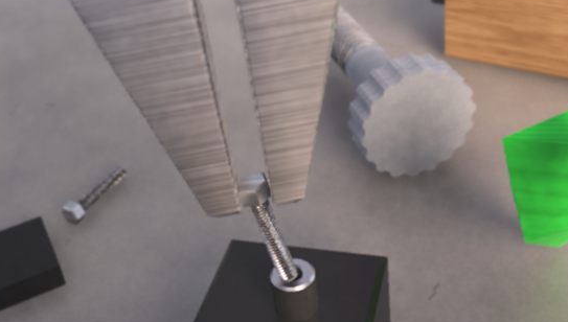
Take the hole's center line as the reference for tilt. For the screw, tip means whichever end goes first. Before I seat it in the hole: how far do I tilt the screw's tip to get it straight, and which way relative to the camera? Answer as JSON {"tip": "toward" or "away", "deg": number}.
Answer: {"tip": "away", "deg": 4}

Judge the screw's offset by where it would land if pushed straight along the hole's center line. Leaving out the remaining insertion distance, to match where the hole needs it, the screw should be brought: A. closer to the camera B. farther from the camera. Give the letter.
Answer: B

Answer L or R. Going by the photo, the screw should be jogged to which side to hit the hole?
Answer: R

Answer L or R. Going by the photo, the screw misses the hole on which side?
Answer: L

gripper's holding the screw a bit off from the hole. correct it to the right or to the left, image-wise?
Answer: to the right

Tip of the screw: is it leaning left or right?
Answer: Right.
